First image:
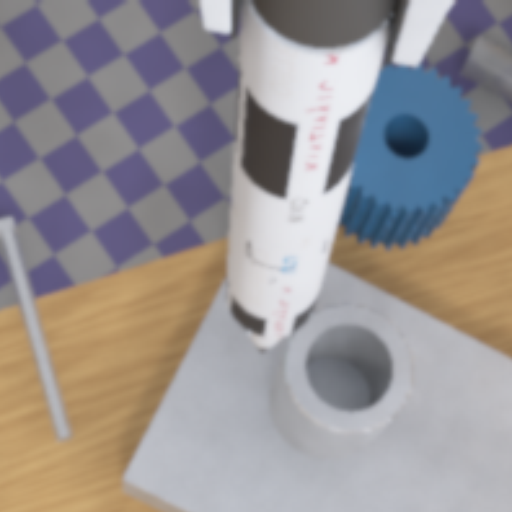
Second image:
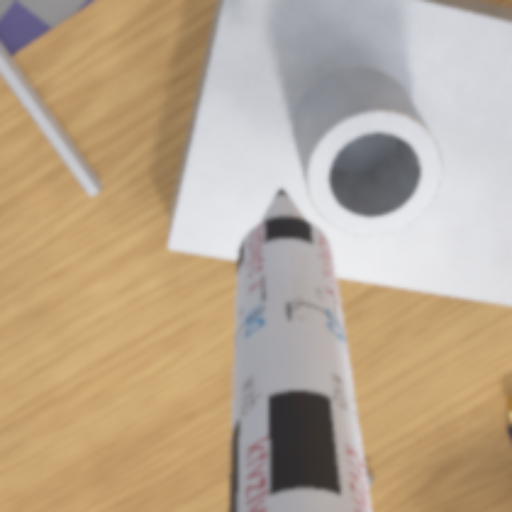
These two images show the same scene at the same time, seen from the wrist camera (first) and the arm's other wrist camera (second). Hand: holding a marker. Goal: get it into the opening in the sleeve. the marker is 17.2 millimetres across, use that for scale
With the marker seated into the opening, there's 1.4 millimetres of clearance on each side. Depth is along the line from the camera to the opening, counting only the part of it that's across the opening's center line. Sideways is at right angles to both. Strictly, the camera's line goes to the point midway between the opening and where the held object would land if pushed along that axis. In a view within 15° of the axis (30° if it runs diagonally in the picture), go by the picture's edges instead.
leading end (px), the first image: [262, 348]
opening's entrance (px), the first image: [349, 367]
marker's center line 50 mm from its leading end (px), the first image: [279, 240]
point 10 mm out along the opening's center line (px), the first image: [359, 353]
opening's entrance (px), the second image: [375, 175]
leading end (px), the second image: [281, 192]
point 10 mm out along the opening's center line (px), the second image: [384, 197]
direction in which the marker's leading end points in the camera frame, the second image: [-0.08, -0.45, 0.89]
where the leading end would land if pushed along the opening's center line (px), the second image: [280, 186]
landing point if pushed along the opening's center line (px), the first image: [260, 353]
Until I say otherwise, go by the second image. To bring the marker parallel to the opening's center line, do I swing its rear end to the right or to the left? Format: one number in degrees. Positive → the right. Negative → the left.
+3
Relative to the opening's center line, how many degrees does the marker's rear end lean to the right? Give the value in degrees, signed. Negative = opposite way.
-3
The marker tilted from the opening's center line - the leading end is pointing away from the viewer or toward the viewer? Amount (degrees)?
away, 2 degrees
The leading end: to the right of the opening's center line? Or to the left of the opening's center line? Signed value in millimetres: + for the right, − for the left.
-19.6
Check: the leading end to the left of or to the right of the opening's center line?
left
